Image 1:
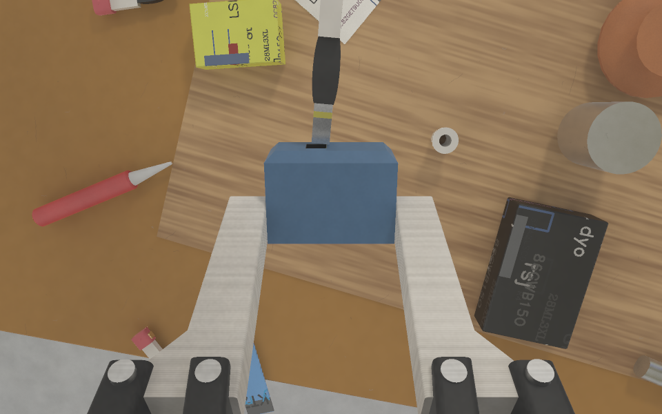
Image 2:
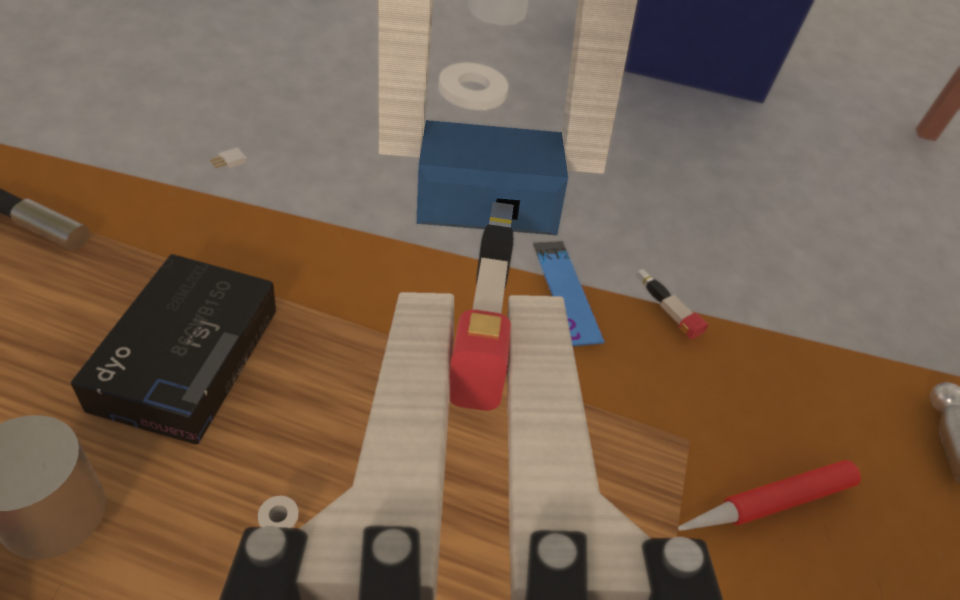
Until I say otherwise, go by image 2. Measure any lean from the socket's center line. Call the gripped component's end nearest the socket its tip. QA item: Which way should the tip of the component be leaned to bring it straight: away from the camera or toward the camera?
The tip should be leaned 2° toward the camera.

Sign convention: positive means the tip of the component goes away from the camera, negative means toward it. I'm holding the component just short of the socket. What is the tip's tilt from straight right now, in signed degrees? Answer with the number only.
2

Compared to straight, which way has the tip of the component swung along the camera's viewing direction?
Away from the camera

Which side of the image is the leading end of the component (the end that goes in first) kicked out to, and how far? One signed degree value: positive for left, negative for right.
-5°

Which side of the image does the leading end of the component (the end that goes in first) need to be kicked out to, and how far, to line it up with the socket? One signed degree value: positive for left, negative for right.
5°

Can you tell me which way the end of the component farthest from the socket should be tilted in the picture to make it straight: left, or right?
Right

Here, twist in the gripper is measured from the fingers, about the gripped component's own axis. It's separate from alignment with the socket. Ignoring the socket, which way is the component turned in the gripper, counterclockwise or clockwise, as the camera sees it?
It's turned clockwise in the gripper.

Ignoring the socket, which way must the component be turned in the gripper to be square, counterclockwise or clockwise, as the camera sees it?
It must be turned counterclockwise in the gripper.

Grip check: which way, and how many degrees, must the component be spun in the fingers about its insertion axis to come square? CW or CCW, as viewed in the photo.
CCW 5°

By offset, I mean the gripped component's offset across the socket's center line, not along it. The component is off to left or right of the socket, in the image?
Left

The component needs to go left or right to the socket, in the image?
Right

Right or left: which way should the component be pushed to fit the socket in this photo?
It should be pushed to the right.
